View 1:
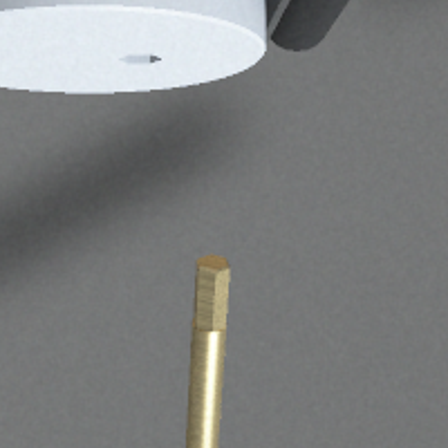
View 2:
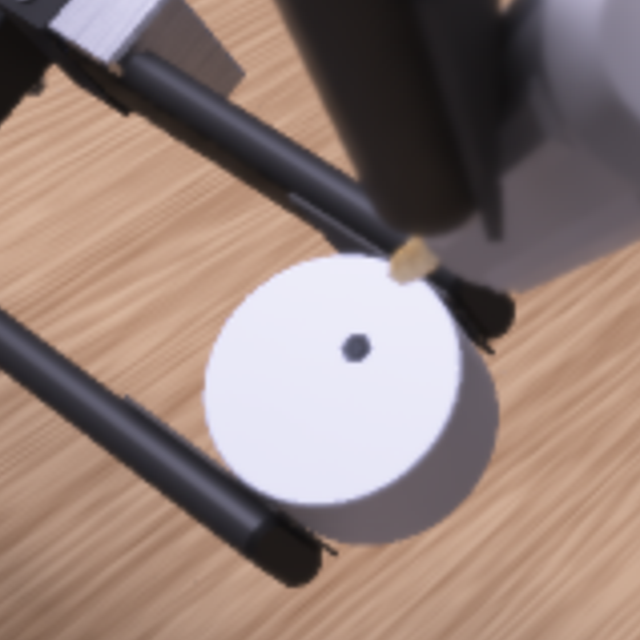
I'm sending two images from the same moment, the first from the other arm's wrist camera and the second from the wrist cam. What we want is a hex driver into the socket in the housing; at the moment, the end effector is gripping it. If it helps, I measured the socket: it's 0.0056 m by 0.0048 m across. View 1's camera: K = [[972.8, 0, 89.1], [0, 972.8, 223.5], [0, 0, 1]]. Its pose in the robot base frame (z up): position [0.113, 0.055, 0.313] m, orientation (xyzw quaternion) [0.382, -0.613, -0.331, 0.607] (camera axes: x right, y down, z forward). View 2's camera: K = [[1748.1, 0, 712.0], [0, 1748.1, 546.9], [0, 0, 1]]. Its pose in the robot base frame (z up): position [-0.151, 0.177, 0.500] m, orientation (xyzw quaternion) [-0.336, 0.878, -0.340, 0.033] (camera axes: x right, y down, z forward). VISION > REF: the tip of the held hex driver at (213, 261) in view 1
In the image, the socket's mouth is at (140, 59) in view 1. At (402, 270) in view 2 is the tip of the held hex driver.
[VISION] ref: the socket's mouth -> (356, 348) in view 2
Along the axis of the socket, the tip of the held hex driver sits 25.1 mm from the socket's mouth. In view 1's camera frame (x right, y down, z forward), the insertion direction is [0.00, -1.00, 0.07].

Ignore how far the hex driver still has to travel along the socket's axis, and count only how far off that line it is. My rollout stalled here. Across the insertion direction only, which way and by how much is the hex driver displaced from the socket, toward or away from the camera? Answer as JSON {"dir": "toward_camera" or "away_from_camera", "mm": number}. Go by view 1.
{"dir": "away_from_camera", "mm": 13.2}
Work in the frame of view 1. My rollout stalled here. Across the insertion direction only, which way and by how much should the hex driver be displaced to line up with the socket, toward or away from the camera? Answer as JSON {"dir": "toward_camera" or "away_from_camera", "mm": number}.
{"dir": "toward_camera", "mm": 13.2}
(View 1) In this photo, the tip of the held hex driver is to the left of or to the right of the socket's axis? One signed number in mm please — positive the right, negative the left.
9.4
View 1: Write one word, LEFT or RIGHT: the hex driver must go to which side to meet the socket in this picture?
LEFT
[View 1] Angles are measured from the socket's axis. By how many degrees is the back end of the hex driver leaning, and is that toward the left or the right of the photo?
2.4°, toward the left.
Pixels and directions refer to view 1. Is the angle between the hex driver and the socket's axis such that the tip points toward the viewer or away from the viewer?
Toward
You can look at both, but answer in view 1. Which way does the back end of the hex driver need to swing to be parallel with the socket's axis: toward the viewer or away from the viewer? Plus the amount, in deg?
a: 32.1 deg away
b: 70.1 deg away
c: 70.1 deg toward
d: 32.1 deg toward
d
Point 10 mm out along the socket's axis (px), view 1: (140, 138)
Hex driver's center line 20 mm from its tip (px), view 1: (205, 379)
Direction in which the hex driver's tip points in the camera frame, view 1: [-0.01, -0.88, -0.47]
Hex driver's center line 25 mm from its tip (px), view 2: (426, 252)
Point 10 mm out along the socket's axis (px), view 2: (334, 323)
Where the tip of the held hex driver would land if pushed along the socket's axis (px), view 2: (452, 336)
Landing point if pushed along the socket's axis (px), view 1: (211, 80)
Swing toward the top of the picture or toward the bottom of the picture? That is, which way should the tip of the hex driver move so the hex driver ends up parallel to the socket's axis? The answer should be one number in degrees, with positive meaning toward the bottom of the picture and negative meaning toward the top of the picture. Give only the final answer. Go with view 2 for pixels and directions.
18.3
